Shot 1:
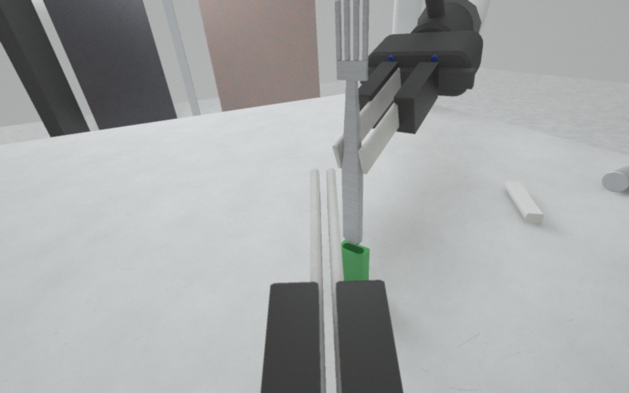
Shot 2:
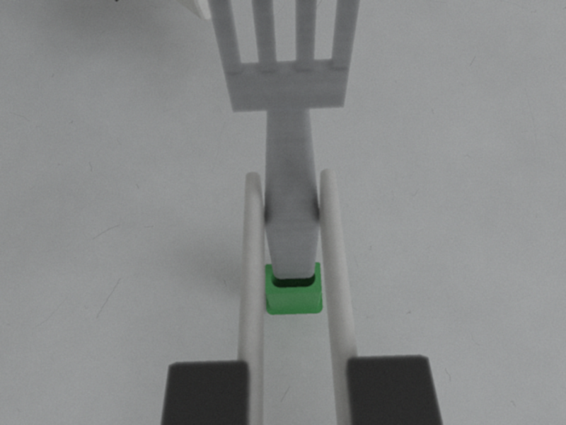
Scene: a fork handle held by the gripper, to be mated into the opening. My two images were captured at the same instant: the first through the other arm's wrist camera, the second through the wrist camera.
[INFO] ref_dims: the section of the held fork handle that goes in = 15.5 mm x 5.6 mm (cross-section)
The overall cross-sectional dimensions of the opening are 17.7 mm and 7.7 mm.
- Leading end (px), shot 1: (352, 242)
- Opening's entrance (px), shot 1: (353, 248)
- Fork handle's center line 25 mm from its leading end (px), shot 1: (352, 214)
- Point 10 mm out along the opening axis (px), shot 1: (353, 237)
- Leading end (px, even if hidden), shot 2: (293, 273)
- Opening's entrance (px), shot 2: (293, 277)
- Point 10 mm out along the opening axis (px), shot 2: (292, 271)
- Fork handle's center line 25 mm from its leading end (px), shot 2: (293, 255)
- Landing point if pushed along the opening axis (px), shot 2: (294, 277)
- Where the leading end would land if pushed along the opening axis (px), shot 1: (352, 248)

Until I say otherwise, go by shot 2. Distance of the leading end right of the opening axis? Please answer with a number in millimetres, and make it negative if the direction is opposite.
0.3

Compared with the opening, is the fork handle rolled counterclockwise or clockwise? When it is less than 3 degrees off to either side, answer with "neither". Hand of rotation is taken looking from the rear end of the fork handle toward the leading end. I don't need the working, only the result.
neither

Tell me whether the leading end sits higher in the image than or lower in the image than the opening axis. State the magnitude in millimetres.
0.3 mm higher

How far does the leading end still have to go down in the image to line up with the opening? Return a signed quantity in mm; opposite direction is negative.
0.3

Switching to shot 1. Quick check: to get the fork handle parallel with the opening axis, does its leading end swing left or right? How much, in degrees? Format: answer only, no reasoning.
0.1 degrees left
